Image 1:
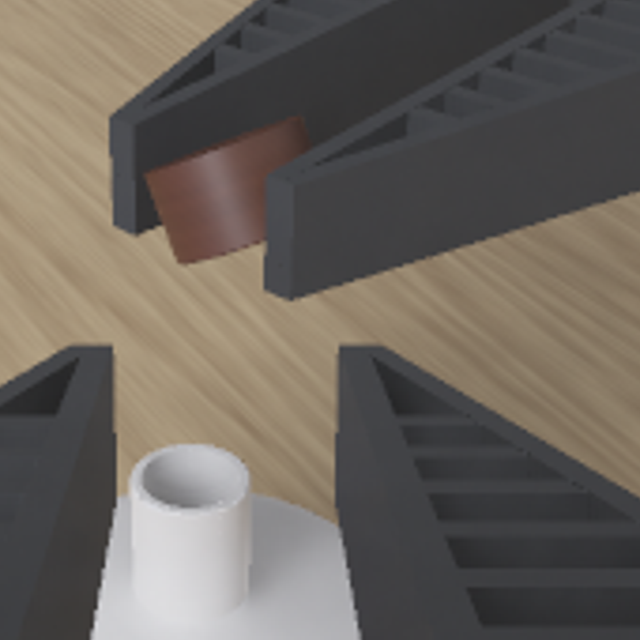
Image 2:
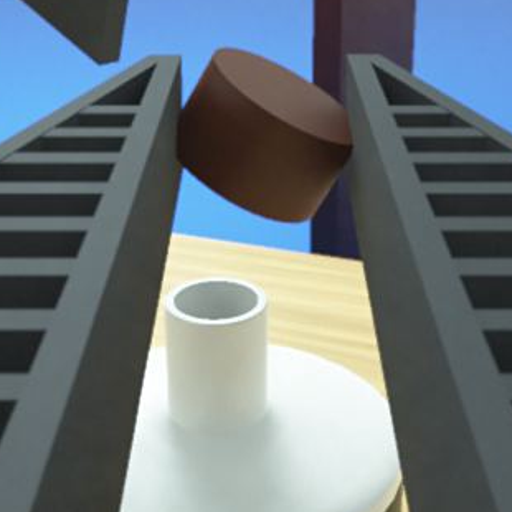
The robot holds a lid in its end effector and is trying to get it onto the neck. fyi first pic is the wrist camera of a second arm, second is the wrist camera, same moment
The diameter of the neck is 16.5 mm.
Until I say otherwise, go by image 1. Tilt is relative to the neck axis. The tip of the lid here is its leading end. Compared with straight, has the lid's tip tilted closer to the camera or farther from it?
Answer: Closer to the camera.
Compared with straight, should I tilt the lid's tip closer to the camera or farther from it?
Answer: Farther from the camera.
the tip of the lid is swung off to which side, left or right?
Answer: right
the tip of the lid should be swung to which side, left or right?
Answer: left
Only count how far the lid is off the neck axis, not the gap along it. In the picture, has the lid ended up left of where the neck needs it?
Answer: No
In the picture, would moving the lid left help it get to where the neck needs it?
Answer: Yes
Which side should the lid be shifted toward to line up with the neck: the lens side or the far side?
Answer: the lens side
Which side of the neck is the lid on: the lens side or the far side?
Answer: the far side
